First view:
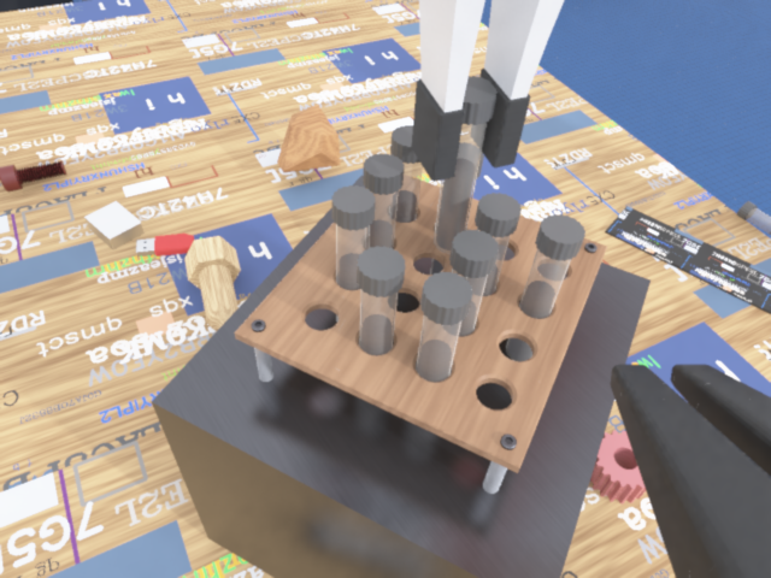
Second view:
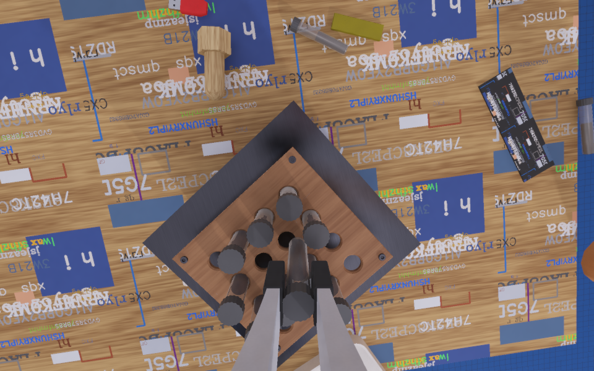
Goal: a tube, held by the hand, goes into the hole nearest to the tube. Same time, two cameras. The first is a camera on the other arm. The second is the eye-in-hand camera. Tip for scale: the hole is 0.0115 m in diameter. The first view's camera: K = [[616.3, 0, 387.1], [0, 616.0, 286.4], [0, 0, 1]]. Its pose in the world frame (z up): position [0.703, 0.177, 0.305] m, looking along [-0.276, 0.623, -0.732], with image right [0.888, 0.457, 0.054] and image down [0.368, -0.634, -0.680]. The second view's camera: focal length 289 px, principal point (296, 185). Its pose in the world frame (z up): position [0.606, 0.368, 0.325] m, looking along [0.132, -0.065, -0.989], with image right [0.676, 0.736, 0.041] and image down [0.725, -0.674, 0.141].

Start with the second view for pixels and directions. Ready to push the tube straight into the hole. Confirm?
Not yet. Tilt the tube's back end 3° right and 3° towards the camera, pivoting on its tip. Shift the tube 6.6 mm left and 0.7 mm towards the camera. Then guide it straight in.
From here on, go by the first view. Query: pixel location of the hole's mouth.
(429, 261)
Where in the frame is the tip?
(448, 243)
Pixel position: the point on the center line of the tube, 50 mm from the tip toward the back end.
(467, 125)
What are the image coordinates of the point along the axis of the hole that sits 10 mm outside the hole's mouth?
(431, 241)
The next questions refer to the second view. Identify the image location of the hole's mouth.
(286, 240)
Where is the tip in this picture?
(297, 245)
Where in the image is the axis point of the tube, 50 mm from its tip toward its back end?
(298, 290)
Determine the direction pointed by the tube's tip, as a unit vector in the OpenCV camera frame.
[0.00, -0.19, 0.98]
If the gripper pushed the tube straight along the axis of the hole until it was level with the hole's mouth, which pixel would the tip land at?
(297, 240)
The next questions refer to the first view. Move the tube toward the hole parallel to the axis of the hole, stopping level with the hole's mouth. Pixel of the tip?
(445, 258)
